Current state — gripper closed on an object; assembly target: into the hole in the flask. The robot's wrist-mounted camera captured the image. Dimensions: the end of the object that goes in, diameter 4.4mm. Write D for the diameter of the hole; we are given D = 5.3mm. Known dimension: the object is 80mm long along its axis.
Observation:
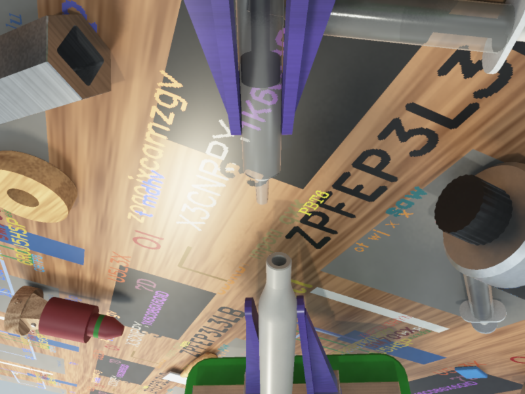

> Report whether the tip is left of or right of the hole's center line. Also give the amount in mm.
5.7 mm left
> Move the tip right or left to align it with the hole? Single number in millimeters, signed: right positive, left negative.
5.7
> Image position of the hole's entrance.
[279, 260]
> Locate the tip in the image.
[262, 201]
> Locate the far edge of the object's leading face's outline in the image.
[262, 197]
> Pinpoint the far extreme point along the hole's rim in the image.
[278, 254]
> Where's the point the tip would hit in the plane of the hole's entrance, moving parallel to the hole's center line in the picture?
[262, 259]
